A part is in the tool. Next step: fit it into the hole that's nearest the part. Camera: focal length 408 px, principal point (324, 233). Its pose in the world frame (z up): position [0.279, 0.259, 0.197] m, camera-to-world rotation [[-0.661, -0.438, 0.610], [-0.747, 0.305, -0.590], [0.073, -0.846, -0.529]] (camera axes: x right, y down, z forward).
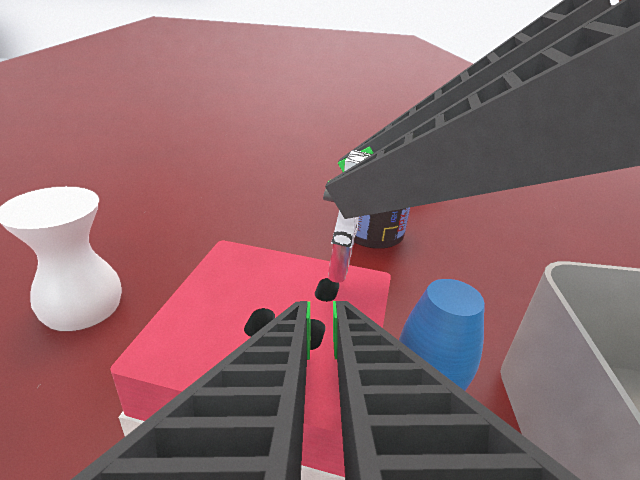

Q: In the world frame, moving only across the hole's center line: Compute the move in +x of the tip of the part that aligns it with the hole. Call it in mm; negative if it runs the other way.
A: 3.0

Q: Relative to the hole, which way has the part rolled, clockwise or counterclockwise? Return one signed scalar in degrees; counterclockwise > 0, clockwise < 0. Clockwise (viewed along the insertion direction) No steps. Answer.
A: 1

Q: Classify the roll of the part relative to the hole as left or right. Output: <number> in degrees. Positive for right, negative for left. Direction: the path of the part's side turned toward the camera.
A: 1

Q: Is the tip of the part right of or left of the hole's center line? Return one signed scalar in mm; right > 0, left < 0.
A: 3.7

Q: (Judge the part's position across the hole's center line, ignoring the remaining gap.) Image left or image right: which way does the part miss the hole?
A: Image right

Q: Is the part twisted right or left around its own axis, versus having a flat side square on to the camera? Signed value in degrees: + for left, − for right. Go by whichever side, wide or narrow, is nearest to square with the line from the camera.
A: 5

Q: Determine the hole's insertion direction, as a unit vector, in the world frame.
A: [0.00, 0.00, -1.00]

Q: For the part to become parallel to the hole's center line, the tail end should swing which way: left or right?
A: Left

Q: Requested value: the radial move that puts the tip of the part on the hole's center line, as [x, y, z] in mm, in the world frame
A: [3.0, 2.3, 0.0]

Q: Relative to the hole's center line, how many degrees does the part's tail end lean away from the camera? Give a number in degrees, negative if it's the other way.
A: 6

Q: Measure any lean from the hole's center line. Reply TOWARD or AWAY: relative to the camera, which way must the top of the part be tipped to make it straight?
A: TOWARD
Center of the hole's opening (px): (327, 289)
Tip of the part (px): (337, 273)
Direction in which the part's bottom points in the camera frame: [-0.14, 0.89, 0.43]
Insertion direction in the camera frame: [-0.07, 0.85, 0.53]
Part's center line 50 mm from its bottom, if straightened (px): (350, 161)
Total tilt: 7°
